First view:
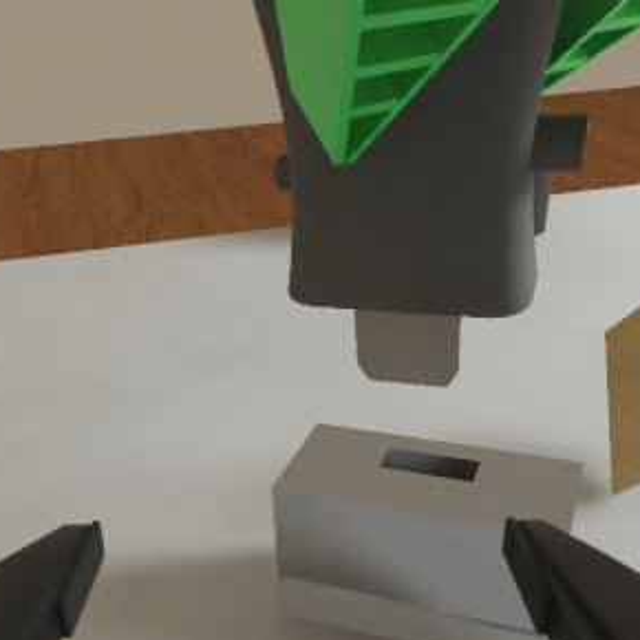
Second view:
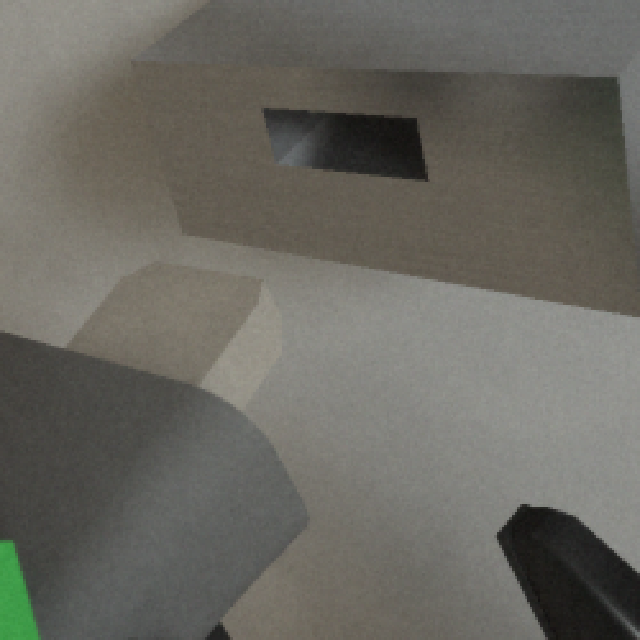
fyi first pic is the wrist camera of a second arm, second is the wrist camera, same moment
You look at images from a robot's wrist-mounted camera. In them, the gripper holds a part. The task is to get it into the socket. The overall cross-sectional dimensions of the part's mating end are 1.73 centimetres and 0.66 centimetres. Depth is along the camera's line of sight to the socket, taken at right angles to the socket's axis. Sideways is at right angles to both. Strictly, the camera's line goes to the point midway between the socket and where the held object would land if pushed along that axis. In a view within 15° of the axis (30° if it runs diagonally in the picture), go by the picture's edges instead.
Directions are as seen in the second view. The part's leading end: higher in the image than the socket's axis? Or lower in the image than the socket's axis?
lower
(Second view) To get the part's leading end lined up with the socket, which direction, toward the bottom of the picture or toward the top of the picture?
up
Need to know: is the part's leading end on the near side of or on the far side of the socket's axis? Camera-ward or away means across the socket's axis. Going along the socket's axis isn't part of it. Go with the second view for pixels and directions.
far side
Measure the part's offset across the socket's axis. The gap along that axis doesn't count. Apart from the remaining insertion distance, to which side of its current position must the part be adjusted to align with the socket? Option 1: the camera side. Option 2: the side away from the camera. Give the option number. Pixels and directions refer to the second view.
1
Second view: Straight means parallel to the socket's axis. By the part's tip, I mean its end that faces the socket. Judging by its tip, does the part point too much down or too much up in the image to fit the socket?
up
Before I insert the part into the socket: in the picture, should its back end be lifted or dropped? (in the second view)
Lifted
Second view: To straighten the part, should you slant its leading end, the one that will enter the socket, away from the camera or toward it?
away
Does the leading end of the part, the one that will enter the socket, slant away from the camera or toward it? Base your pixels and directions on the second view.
toward
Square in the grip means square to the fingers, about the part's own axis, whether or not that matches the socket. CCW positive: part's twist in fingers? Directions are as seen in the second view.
+32.1°
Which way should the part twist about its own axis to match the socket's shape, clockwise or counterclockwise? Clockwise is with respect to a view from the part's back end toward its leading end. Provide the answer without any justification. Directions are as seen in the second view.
clockwise
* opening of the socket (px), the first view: [430, 464]
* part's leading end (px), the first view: [410, 375]
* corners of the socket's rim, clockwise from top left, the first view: [390, 447], [480, 461], [472, 482], [379, 467]
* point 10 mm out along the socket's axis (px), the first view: [433, 419]
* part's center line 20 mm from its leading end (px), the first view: [410, 270]
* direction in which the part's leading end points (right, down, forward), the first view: [0.12, 0.69, 0.72]
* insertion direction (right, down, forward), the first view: [0.05, 0.80, 0.60]
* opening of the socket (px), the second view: [341, 142]
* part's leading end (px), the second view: [217, 288]
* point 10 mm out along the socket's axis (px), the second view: [292, 190]
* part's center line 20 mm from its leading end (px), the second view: [107, 433]
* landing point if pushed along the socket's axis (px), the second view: [323, 181]
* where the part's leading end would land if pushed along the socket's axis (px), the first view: [406, 476]
